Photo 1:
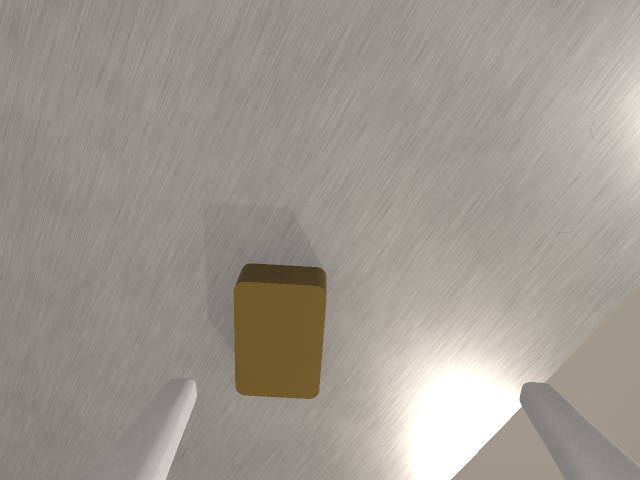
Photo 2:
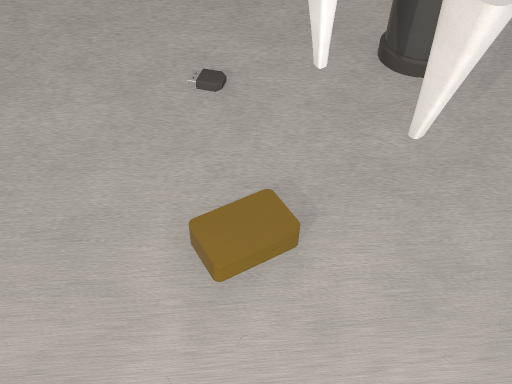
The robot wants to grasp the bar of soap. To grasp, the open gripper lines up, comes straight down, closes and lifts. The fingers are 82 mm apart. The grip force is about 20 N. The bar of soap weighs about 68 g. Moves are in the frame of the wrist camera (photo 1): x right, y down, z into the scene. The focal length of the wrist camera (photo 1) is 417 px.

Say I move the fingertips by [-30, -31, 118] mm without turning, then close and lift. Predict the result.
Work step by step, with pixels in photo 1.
Open fingertips: [206, 252] and [359, 254]
Their height above the table: 13 mm
Way in: clear.
Between the pads: nothing. They close 8 mm to the side of it.
Answer: The fingers miss it, and close on air.
